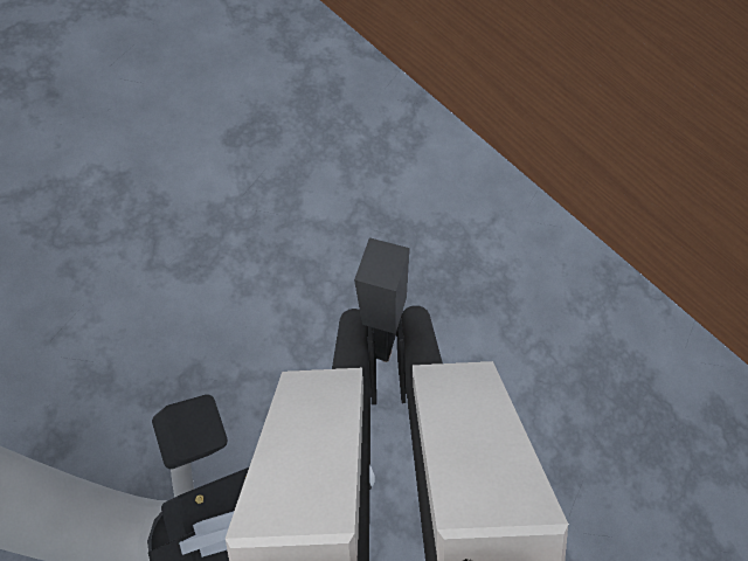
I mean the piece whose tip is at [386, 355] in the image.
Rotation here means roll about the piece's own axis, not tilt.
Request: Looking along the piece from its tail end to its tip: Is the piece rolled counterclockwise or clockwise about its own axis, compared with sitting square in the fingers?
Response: clockwise
